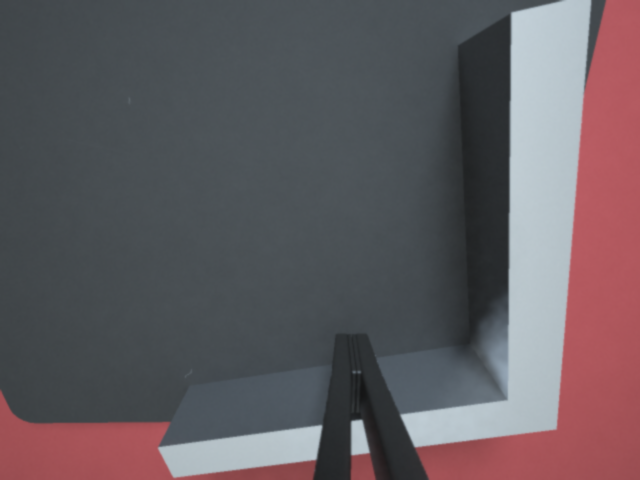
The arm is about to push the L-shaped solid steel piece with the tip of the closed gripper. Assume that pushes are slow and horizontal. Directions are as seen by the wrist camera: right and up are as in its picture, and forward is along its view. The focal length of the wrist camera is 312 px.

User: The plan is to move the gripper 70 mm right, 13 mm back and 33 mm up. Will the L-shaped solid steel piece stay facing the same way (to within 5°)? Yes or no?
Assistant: Yes
